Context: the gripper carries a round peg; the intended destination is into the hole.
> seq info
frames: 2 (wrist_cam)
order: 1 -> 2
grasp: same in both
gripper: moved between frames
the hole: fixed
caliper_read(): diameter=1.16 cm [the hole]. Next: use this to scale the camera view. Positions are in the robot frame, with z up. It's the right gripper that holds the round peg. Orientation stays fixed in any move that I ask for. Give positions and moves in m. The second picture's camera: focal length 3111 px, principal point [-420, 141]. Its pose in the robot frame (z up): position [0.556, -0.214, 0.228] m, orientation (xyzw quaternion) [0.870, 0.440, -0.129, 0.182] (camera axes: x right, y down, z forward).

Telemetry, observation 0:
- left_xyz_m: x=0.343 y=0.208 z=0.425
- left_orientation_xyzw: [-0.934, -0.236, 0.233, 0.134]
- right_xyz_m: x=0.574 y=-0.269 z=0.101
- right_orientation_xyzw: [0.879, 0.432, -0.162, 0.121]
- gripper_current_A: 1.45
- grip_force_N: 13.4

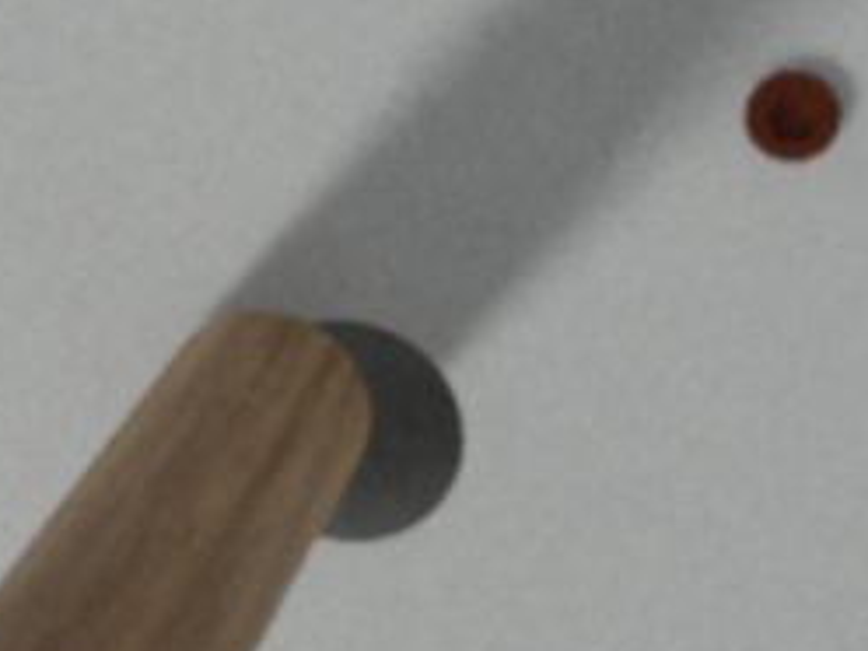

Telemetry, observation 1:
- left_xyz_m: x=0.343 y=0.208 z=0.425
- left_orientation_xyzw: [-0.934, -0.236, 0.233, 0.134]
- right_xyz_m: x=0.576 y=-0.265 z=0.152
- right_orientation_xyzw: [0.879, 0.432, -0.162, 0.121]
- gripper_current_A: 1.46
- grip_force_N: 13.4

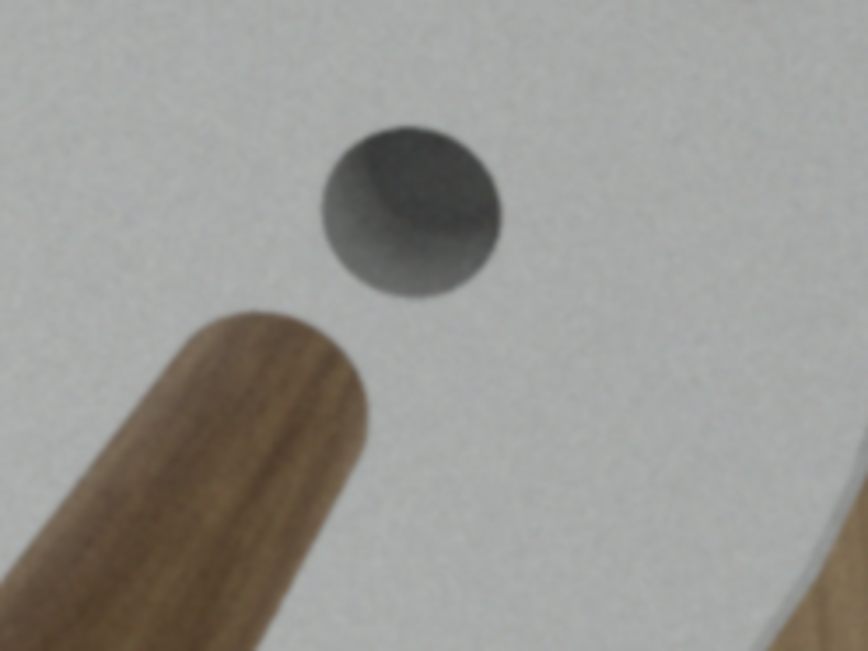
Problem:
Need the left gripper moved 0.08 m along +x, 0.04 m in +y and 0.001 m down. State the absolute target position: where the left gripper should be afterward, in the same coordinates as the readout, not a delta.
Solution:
x=0.423 y=0.248 z=0.424
